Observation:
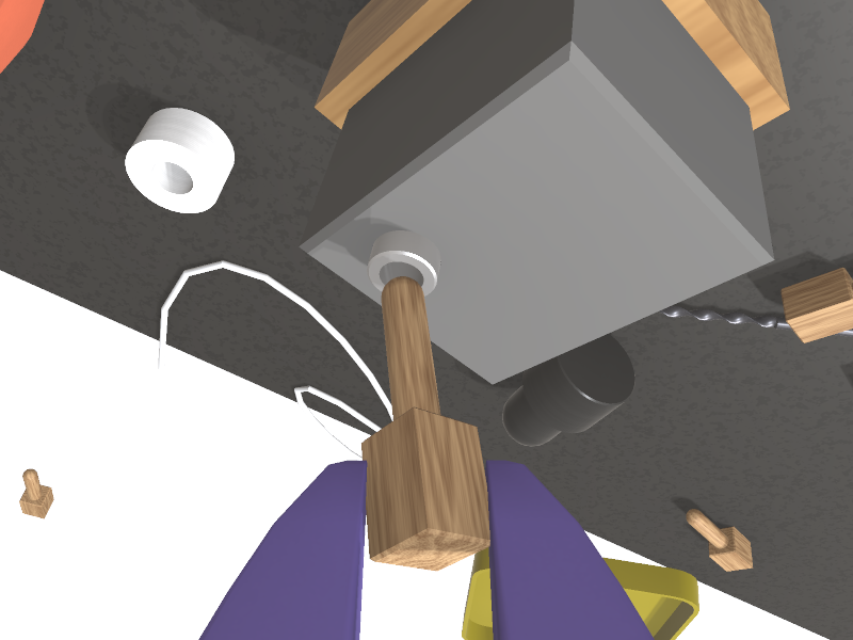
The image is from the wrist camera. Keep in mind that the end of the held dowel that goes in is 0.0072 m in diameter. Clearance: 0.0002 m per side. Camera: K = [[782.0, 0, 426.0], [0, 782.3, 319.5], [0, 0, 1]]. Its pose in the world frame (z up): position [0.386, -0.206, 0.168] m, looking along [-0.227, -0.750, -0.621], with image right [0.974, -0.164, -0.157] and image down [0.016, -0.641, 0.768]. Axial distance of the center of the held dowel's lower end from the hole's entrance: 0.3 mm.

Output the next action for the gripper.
Swing the held dowel's back end 16° left, pivoting on its tip. Shift the held dowel 0.6 mm toward the camera. Then slide it straight in.
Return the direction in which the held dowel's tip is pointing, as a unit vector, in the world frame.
[-0.25, 0.11, -0.96]
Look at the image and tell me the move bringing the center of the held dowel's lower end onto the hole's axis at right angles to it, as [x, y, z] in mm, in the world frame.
[0.2, 0.6, 0.0]
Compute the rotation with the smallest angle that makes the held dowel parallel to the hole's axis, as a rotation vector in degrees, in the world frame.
[-7, -15, 0]
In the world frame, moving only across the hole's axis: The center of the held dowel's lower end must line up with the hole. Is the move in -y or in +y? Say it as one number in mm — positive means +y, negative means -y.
0.6
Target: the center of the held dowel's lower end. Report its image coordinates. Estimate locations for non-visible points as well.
[400, 281]
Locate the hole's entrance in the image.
[401, 277]
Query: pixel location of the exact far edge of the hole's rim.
[398, 291]
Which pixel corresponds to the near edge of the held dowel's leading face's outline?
[402, 275]
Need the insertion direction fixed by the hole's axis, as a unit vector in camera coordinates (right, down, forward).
[0.16, -0.77, 0.62]
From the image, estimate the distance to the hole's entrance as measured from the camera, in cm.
13.2 cm
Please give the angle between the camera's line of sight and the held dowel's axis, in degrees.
52
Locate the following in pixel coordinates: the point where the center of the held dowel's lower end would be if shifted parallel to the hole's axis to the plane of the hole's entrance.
[401, 279]
